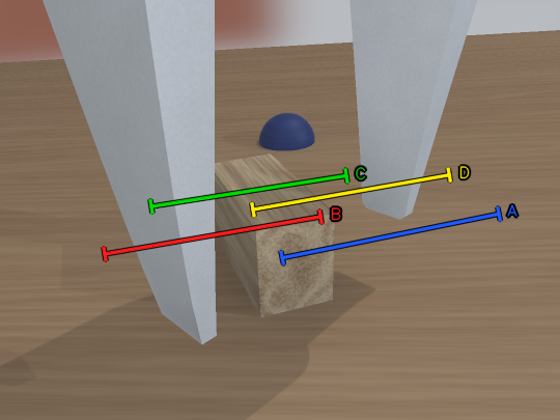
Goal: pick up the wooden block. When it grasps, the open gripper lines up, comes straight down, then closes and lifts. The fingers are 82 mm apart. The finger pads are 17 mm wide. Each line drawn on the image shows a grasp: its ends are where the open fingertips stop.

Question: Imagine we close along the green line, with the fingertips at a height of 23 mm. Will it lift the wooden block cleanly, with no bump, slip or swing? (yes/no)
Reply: yes
